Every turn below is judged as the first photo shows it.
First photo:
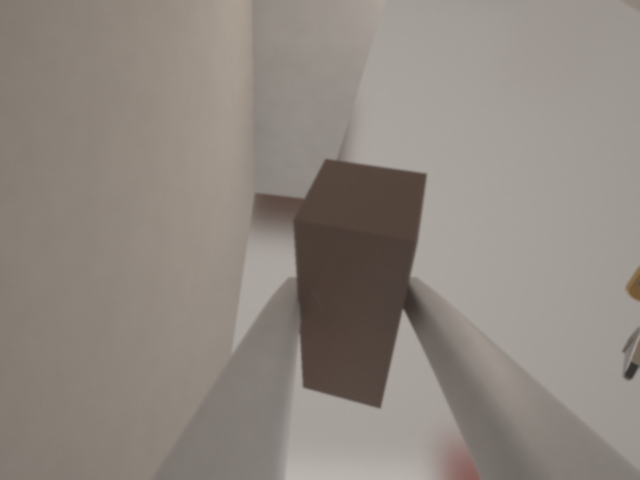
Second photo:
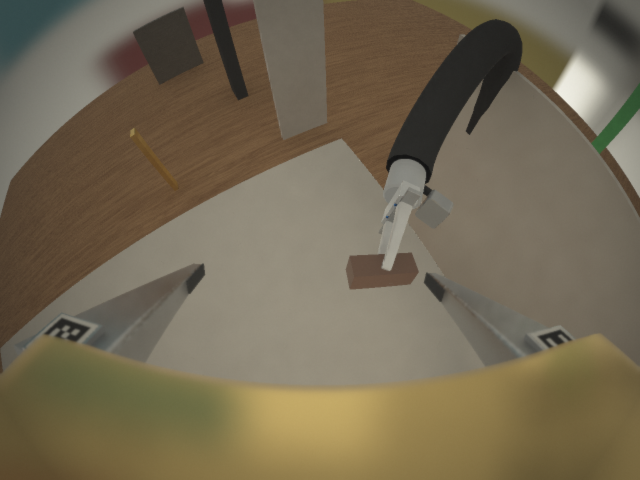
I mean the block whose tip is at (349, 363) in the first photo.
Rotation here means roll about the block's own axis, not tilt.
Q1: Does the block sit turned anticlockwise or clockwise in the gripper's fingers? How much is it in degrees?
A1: clockwise, 16 degrees
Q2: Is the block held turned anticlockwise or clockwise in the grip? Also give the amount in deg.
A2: clockwise, 16 degrees
